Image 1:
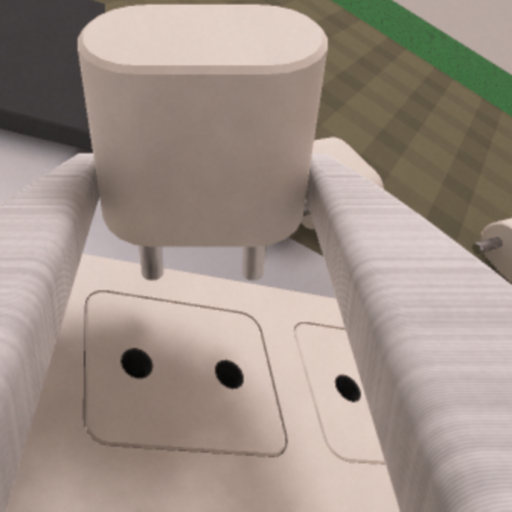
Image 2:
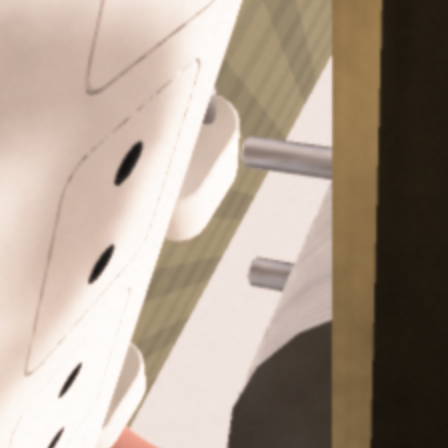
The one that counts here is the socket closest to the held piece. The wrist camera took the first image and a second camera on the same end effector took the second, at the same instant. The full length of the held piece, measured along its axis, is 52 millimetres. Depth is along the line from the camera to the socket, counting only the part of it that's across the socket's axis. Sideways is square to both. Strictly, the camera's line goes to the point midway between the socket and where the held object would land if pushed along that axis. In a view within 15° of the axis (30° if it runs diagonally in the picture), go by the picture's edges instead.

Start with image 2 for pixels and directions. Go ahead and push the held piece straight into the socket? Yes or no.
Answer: No. Swing the held piece's tail end 16 degrees down in the image and 17 degrees away from the camera, pivoting on its leading end. Twist it 8 degrees counterclockwise, as seen from its tail end. Shift the held piece 8.7 mm down in the image and 7.7 mm toward the camera. Then guide it straight in.
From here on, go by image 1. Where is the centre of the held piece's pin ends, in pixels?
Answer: [202, 273]
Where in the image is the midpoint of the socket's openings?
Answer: [184, 368]
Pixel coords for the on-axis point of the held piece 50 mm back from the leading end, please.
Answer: [202, 43]
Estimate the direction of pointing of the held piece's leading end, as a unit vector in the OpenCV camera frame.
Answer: [0.00, 0.77, 0.64]
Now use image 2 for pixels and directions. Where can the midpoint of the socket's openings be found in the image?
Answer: [114, 216]
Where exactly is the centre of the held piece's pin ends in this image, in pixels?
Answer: [249, 213]
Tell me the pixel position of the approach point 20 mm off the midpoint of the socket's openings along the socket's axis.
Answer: [251, 288]
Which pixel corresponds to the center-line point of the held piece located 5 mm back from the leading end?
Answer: [282, 218]
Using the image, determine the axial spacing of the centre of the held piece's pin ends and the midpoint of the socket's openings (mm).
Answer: 14.1 mm
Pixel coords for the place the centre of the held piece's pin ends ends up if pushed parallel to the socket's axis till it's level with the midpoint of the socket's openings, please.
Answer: [160, 166]
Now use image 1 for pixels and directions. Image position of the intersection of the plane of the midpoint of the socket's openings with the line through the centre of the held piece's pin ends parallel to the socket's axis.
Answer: [174, 316]
